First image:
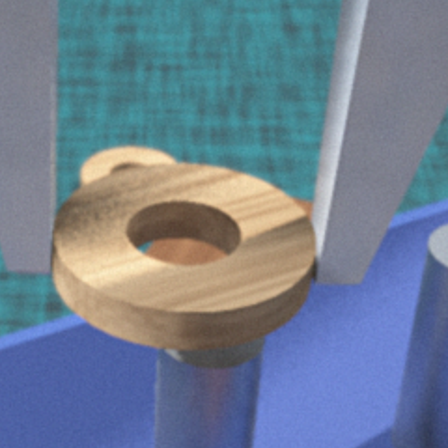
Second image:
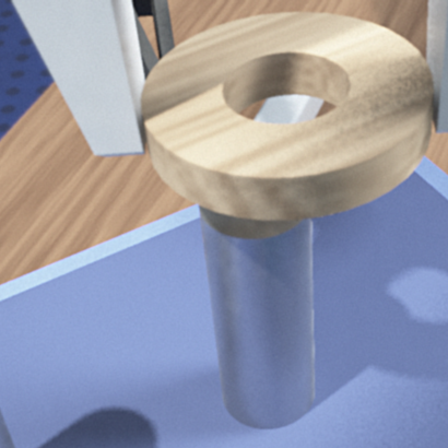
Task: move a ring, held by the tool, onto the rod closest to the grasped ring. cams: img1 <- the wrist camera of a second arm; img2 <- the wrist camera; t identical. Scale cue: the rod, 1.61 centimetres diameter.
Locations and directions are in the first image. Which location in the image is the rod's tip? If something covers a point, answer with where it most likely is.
(211, 335)

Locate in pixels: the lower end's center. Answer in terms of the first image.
(180, 270)

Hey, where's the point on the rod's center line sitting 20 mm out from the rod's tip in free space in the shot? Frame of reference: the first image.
(219, 224)

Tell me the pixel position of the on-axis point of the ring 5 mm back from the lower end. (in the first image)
(182, 242)

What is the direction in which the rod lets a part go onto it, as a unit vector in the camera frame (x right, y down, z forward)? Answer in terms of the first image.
[0.03, 0.78, 0.62]

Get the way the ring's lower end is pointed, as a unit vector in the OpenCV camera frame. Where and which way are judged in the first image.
[0.01, 0.77, 0.64]

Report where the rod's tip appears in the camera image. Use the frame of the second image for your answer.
(254, 201)

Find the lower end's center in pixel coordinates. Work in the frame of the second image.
(288, 130)

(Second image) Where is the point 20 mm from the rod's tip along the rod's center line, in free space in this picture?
(246, 80)

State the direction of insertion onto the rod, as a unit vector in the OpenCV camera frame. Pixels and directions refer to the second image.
[0.05, 0.69, 0.73]

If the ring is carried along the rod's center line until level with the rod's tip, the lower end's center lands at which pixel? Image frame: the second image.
(291, 199)

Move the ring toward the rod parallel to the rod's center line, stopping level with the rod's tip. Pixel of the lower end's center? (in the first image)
(177, 334)

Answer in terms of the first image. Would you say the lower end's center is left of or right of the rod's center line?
left

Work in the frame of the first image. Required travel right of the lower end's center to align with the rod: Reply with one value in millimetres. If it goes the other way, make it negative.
5

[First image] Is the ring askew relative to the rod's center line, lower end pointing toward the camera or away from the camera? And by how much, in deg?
away, 0.7°

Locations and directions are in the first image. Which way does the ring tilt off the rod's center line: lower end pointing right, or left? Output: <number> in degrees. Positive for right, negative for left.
-1.3

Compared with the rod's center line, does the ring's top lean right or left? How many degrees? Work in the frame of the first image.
right, 1.3°
